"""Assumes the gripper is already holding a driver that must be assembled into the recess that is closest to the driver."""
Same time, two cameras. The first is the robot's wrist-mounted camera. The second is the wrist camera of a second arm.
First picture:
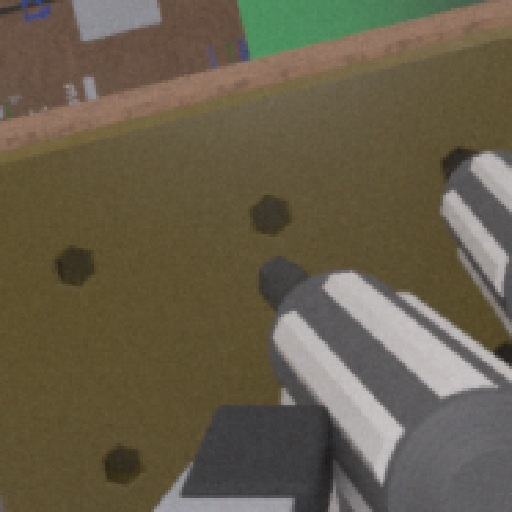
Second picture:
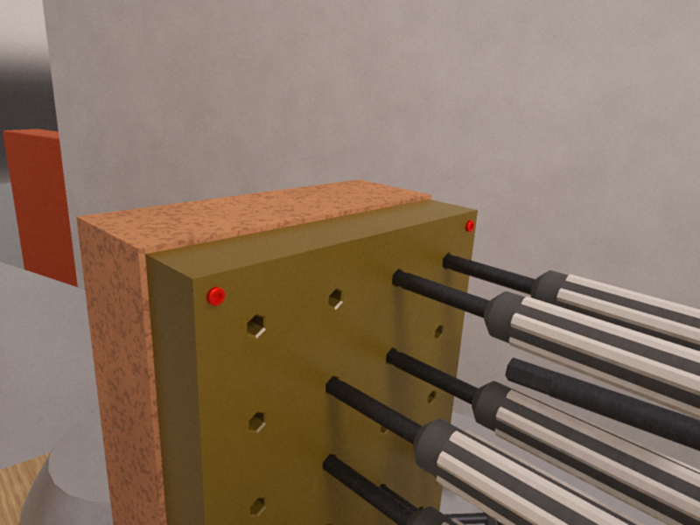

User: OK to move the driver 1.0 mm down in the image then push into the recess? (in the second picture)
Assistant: Not yet. Tilt the driver's tail end 4 degrees down in the image and 6 degrees closer to the camera, pivoting on its tip. Twist it 13 degrees counterclockwise, as seen from its tail end. Then make that move, and push it straight in.
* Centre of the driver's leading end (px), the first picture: (278, 278)
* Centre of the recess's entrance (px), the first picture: (270, 218)
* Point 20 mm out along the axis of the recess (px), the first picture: (273, 239)
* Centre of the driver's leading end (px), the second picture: (509, 368)
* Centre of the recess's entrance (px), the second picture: (336, 299)
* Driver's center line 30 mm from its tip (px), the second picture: (655, 420)
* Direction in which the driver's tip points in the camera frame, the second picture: [-0.79, -0.22, 0.57]
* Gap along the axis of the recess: 56.5 mm
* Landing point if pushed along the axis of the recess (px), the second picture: (336, 295)
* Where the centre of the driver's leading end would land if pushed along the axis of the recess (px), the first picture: (270, 210)

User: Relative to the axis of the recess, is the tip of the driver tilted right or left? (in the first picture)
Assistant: Left

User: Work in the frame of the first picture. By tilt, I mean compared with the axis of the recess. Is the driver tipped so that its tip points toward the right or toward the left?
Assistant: Its tip points toward the left.

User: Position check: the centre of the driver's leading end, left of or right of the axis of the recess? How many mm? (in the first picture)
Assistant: 0.0 mm
